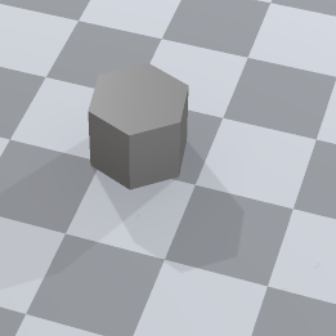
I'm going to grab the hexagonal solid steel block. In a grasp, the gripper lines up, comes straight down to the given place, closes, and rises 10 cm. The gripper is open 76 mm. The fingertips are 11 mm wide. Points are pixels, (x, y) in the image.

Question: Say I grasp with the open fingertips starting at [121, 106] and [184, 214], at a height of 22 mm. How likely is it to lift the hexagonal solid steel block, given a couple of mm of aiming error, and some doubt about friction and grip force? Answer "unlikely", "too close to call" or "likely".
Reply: unlikely
